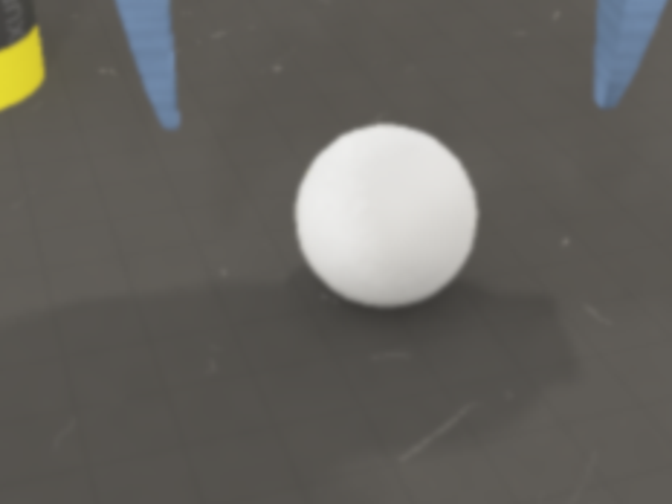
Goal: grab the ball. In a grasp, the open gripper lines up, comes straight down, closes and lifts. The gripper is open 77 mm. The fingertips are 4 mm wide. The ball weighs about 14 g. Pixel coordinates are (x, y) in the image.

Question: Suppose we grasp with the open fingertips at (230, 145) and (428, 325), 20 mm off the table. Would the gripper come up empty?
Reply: Yes
